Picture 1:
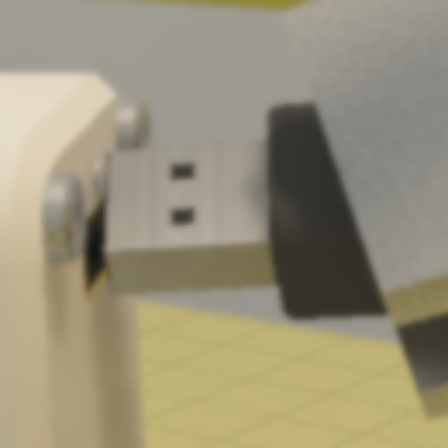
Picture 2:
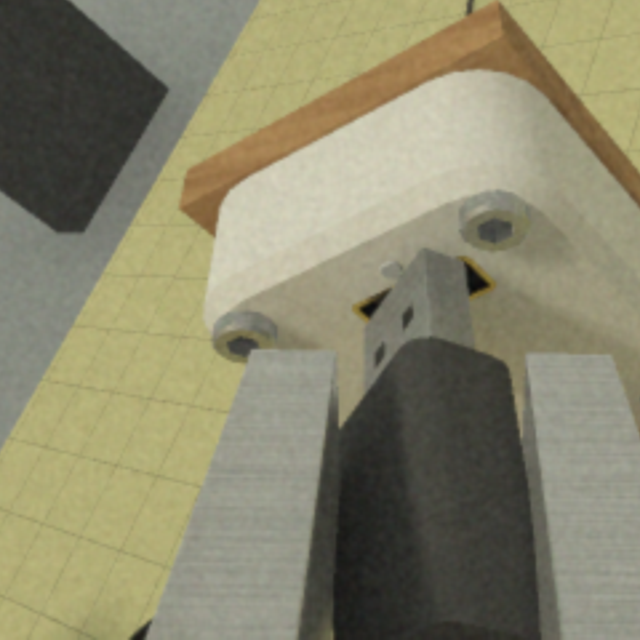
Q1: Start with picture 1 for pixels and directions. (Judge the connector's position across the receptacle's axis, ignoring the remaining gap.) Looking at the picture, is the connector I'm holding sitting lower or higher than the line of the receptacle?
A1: higher

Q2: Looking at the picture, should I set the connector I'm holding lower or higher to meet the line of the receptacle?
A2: lower

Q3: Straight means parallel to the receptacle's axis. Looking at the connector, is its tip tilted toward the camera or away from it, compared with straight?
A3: toward

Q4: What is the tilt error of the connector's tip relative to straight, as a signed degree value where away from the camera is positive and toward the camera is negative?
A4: -4°

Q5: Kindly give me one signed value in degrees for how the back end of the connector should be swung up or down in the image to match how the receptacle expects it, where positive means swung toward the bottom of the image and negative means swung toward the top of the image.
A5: +5°

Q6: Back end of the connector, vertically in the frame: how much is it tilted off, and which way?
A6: 5°, up
